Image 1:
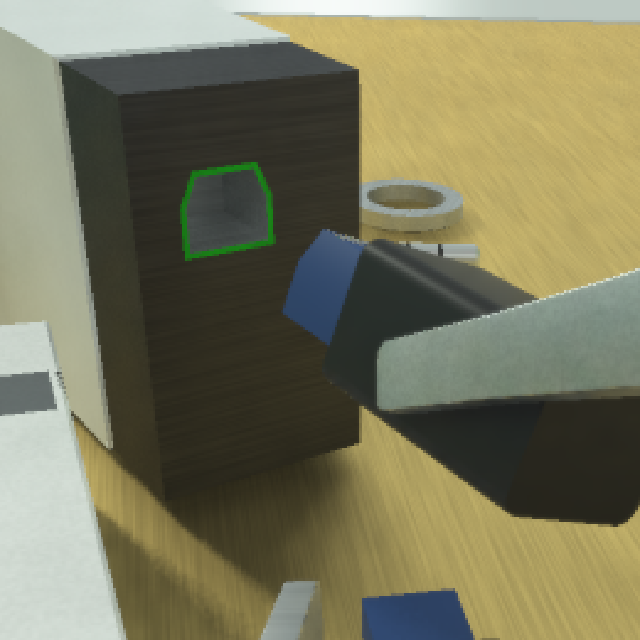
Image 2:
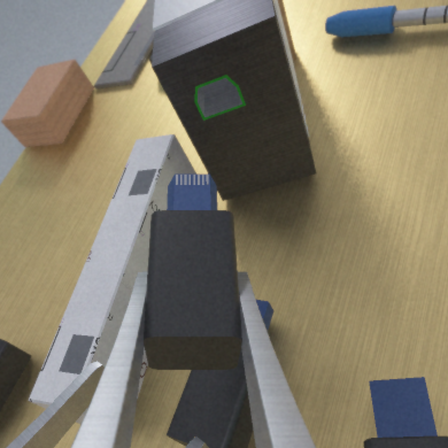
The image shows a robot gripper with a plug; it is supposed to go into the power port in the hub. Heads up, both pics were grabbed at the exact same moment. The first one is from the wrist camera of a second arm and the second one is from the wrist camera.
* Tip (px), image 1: (338, 280)
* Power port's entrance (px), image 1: (227, 210)
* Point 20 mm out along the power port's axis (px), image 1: (296, 253)
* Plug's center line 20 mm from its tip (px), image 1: (436, 341)
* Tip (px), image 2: (192, 188)
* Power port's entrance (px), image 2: (217, 97)
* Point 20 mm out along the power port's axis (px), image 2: (220, 139)
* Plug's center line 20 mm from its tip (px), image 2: (192, 249)
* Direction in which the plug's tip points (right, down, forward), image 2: [0.00, -0.83, 0.56]
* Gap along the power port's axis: 4.19 cm
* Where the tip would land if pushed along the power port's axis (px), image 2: (191, 91)
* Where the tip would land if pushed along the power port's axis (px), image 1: (181, 180)
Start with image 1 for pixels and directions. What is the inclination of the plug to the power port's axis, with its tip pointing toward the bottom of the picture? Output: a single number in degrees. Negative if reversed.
0
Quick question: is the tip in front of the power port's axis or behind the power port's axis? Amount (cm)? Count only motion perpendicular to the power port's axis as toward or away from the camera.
0.85 cm in front
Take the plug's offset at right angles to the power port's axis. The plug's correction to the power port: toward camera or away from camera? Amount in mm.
Away from camera, 8.5 mm.
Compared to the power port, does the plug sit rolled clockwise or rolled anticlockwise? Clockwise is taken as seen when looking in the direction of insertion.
Clockwise
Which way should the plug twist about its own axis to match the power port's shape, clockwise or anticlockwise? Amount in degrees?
23° anticlockwise
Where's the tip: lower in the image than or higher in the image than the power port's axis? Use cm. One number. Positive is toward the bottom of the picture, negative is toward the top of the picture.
0.00
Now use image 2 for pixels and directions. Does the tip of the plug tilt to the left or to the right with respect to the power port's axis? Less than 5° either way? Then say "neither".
neither
